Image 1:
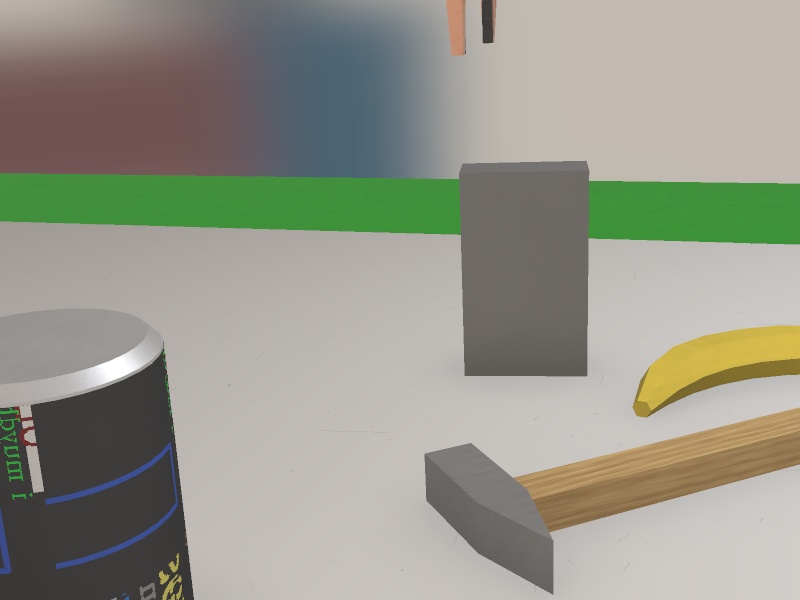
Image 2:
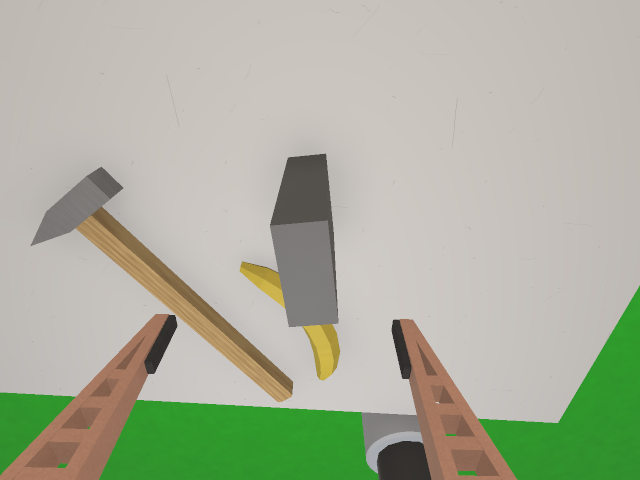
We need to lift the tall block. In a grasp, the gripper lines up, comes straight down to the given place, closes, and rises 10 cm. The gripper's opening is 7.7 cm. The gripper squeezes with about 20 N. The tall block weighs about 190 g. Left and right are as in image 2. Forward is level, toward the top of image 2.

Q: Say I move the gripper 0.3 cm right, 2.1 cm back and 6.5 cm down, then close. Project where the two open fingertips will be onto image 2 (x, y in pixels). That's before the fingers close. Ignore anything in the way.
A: [229, 268] and [373, 271]

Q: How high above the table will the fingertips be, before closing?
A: 10.7 cm

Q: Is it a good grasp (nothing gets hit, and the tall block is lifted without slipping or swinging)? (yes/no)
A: yes
